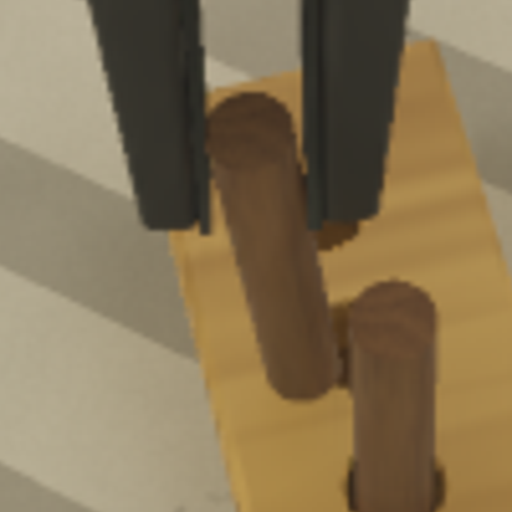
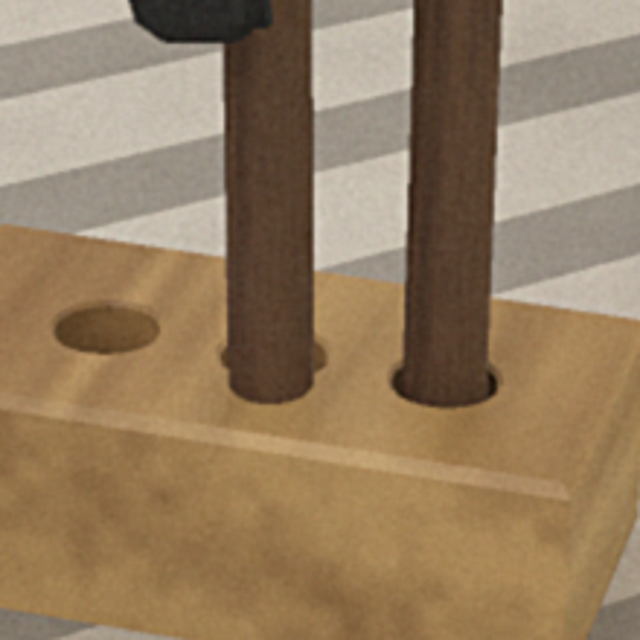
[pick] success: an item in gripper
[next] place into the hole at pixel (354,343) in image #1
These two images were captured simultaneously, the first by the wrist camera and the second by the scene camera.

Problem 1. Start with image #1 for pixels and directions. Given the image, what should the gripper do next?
Tilt the item's top 3.2 degrees right, pivoting on its bottom. Shift the item 4.1 mm right and 2.0 mm away from the camera. Then guide it straight in.
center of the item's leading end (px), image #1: (302, 368)
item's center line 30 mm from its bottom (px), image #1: (262, 193)
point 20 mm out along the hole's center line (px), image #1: (350, 227)
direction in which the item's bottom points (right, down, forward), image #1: [0.13, 0.43, 0.89]
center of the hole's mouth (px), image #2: (274, 352)
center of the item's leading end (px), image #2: (271, 381)
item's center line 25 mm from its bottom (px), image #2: (267, 51)
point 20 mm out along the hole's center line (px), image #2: (277, 88)
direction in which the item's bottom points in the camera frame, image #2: [-0.03, 0.88, 0.47]
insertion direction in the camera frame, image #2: [-0.04, 0.91, 0.42]
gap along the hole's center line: 0.3 mm
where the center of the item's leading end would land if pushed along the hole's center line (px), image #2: (271, 385)
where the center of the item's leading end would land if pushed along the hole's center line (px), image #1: (302, 369)
